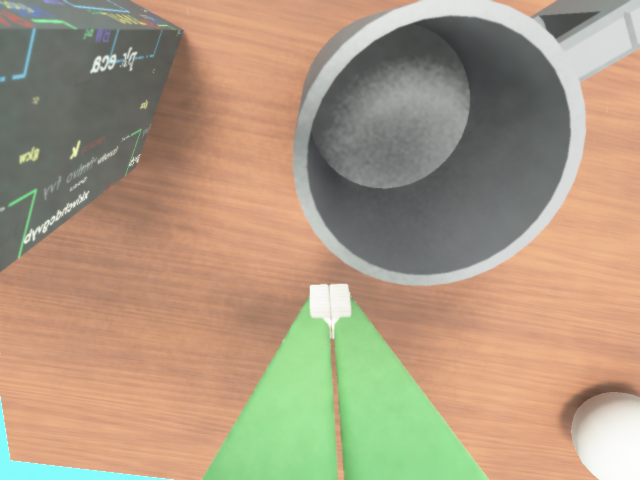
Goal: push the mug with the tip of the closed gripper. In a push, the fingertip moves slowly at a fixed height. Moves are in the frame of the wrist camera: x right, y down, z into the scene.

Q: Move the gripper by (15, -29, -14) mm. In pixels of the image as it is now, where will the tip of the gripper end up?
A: (376, 208)

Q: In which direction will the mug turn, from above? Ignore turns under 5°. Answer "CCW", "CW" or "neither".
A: neither
